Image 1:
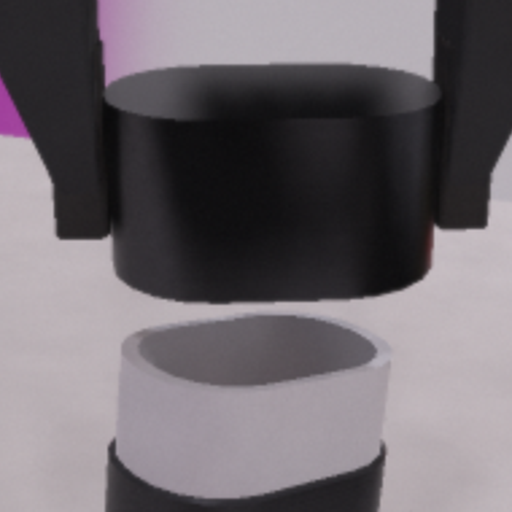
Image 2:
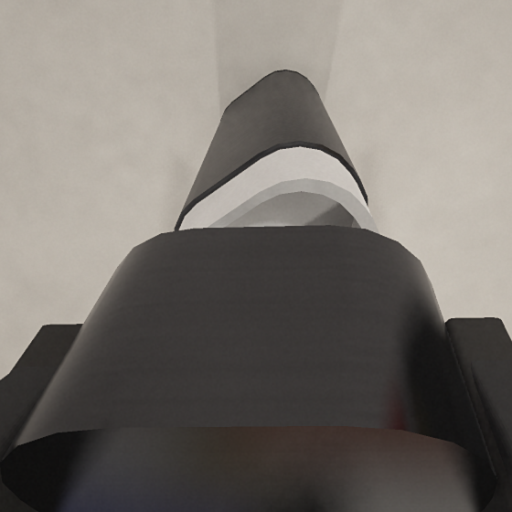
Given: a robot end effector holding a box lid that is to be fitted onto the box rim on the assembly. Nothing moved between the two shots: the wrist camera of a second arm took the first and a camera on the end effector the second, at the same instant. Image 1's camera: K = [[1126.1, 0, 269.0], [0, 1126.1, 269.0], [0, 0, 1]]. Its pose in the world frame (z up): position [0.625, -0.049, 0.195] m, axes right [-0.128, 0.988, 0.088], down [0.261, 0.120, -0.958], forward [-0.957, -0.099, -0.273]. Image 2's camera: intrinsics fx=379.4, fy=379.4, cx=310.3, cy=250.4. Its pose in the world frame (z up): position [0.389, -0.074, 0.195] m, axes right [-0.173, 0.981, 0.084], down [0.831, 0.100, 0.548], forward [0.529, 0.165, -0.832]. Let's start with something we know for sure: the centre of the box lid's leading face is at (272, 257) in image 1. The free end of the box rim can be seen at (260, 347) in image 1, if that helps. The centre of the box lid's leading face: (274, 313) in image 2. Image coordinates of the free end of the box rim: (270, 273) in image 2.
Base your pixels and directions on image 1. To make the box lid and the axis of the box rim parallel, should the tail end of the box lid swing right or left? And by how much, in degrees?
5° right

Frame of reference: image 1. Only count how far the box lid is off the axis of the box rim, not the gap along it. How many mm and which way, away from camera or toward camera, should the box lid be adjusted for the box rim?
3 mm toward the camera.

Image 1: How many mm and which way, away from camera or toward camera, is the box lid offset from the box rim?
3 mm away from the camera.

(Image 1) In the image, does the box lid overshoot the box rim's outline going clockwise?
Yes.

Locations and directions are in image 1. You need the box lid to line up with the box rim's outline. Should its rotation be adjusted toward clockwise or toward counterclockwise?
It should be adjusted toward counterclockwise.

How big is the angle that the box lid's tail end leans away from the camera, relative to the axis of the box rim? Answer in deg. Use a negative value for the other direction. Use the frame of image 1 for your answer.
-7

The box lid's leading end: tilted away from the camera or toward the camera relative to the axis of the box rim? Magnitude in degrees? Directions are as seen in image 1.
7° away

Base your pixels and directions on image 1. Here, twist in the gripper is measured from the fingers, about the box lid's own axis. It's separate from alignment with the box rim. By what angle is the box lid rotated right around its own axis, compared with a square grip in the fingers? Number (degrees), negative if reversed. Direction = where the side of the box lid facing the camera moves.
0

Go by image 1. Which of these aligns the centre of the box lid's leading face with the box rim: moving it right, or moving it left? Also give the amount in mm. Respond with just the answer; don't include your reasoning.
1 mm left

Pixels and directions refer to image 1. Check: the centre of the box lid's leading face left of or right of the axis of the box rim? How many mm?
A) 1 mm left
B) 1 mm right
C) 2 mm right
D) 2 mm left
B
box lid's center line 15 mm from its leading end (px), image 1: (272, 175)
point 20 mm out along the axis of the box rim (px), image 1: (270, 238)
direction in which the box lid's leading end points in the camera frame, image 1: [0.00, 0.92, 0.38]
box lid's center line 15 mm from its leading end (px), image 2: (266, 389)
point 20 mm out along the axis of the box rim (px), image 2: (270, 341)
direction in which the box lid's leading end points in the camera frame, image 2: [0.01, -0.64, 0.77]
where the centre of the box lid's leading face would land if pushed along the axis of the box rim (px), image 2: (274, 263)
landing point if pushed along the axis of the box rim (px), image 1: (264, 342)

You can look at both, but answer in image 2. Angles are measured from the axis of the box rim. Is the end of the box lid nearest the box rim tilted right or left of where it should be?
right

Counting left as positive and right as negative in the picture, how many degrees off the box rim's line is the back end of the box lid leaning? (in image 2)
5°

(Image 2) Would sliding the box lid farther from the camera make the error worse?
No

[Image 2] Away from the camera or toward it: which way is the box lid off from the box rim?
toward
